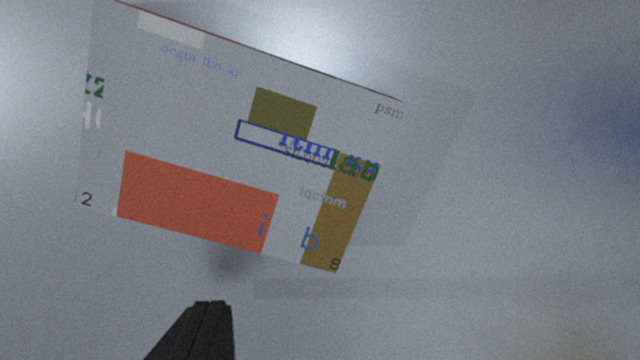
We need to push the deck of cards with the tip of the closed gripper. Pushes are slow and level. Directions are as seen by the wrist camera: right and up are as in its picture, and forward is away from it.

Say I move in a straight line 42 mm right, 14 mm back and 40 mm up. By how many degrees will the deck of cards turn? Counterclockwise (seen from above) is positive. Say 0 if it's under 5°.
28
